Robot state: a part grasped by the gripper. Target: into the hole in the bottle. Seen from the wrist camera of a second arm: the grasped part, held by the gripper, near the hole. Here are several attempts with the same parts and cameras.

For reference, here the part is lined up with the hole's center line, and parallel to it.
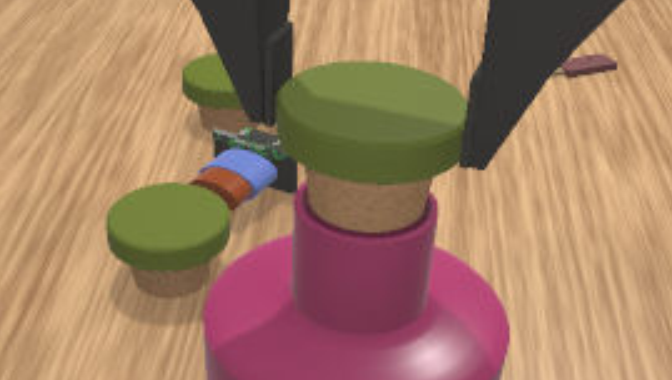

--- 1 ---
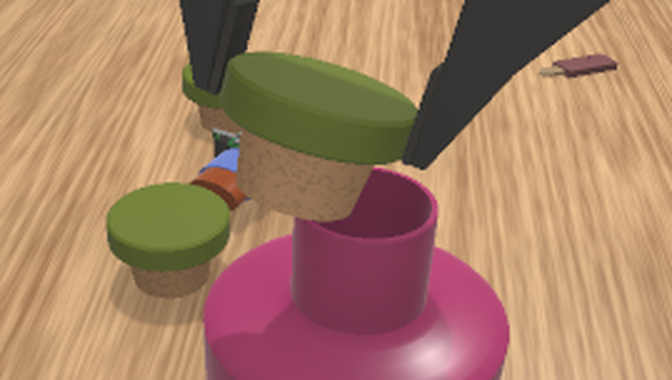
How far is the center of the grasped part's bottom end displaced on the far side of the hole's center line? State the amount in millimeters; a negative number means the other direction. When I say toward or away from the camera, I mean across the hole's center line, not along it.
-7.3
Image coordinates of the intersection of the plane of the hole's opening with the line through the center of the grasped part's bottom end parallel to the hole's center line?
[293, 212]

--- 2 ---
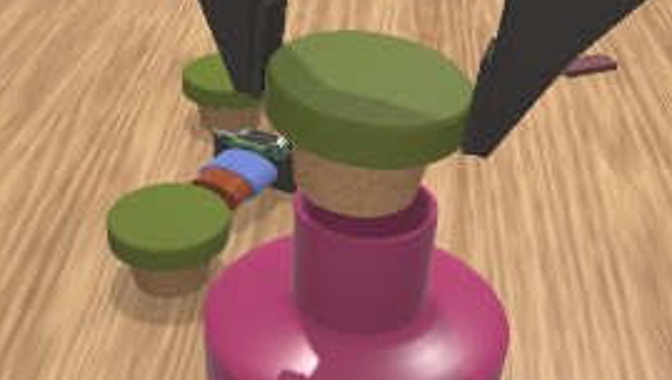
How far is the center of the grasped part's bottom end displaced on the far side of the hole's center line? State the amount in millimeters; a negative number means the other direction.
-11.2
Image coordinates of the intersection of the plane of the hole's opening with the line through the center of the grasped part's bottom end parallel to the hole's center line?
[352, 224]

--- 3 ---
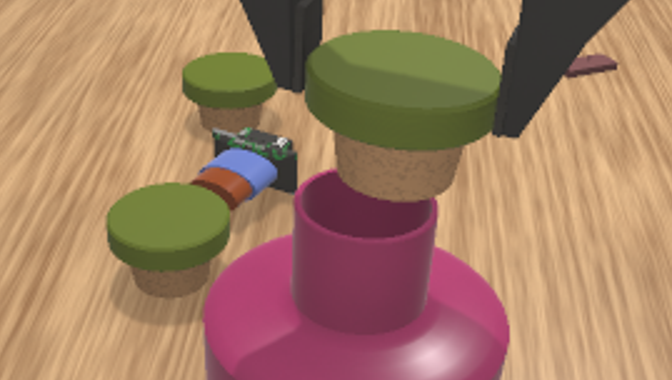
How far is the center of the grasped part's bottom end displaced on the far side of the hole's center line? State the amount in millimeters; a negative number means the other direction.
1.6
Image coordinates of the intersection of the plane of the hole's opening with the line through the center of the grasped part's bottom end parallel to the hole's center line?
[392, 200]

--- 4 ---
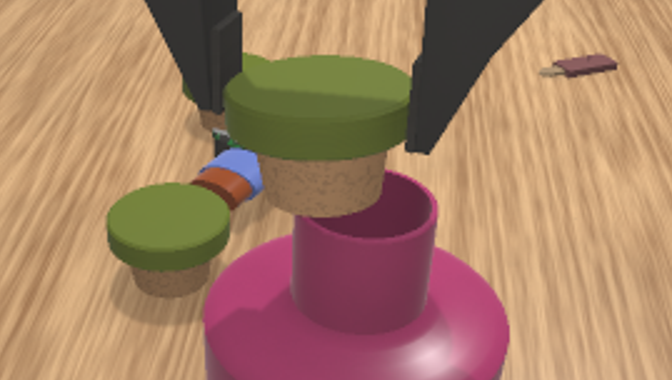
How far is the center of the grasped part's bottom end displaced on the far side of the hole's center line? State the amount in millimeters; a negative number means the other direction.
0.5
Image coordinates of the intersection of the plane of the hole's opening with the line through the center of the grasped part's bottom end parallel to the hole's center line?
[322, 197]

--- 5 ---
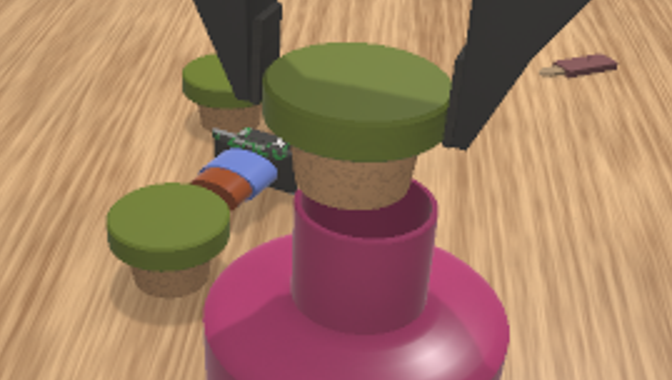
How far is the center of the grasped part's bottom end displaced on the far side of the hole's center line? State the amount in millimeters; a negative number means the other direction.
5.7
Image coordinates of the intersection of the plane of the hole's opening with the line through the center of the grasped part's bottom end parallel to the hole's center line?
[351, 188]

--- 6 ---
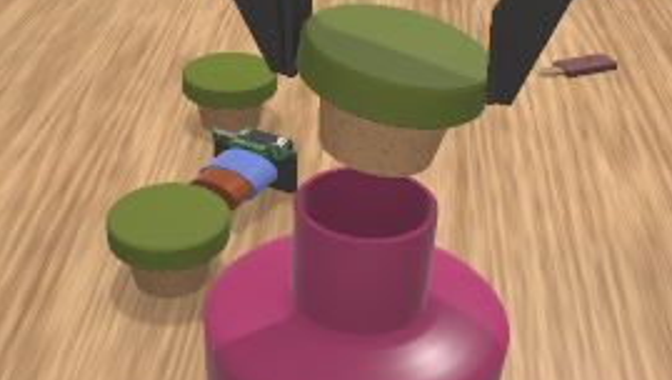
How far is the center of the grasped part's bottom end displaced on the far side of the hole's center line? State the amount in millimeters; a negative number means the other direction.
5.4
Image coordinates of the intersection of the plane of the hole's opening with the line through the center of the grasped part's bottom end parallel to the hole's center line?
[372, 191]

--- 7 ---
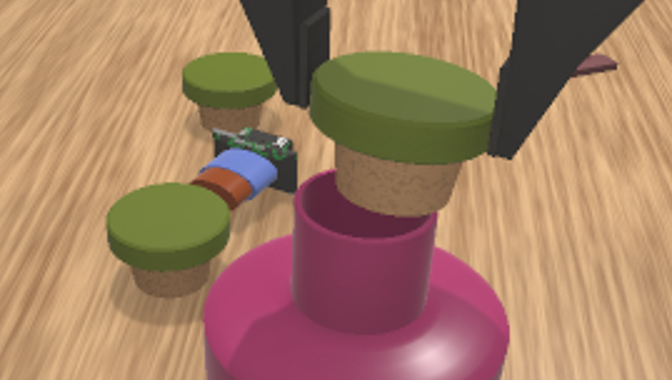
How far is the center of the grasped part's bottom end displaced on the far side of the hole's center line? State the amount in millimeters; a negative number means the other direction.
3.9
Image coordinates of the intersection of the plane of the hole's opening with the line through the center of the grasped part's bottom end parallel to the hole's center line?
[392, 196]
